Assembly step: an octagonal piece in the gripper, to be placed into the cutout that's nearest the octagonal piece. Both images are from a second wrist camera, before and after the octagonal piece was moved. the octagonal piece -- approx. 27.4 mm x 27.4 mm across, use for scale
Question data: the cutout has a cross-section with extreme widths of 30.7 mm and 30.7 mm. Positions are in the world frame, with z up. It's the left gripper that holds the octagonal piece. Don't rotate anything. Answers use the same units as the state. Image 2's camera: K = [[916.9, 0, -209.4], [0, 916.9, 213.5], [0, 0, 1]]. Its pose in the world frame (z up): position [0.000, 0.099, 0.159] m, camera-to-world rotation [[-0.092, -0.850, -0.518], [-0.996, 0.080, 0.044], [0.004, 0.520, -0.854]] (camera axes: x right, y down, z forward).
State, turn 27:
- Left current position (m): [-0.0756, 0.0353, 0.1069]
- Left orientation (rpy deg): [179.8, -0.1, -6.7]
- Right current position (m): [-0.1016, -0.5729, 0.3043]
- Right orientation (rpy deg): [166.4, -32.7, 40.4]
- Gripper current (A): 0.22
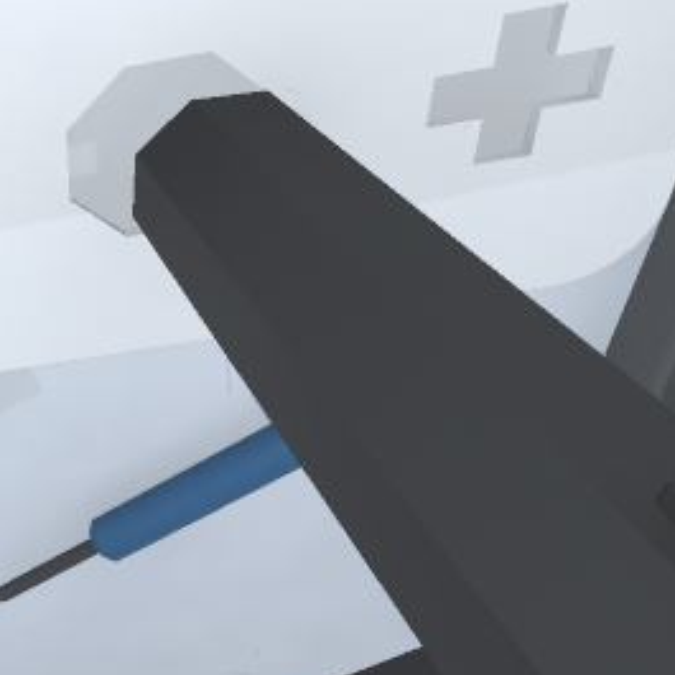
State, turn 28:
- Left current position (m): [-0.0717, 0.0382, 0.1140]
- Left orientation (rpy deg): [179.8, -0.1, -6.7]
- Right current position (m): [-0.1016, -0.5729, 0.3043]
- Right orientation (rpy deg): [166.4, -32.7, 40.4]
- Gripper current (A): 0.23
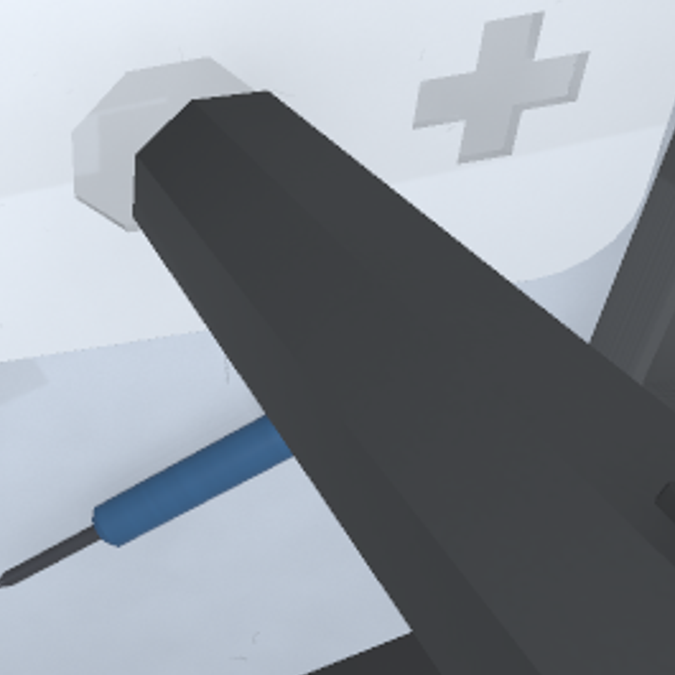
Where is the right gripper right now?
[-0.1016, -0.5729, 0.3043]
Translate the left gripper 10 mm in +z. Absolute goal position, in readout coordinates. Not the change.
[-0.0717, 0.0382, 0.1240]
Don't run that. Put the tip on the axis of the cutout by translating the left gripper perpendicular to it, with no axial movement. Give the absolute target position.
[-0.0706, 0.0442, 0.1140]
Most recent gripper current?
0.23 A
